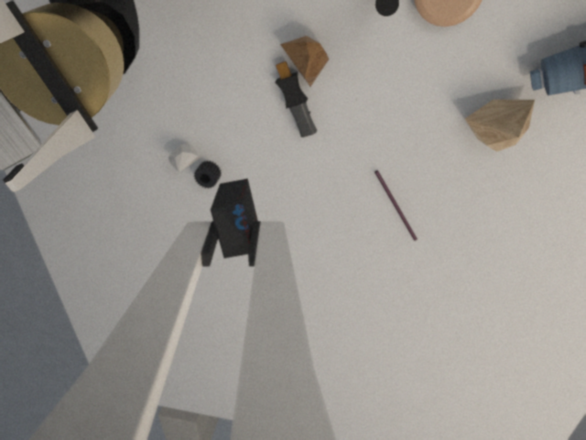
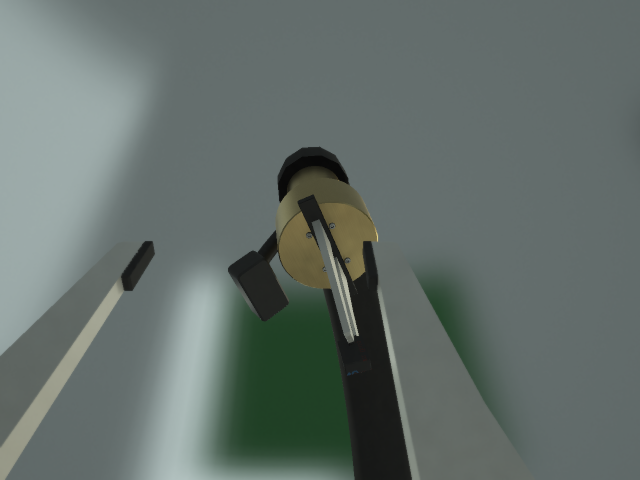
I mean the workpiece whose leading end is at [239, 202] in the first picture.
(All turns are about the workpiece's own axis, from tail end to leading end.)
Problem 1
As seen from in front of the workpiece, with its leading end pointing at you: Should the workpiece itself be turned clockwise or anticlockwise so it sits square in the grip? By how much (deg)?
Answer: Anticlockwise, 11 degrees
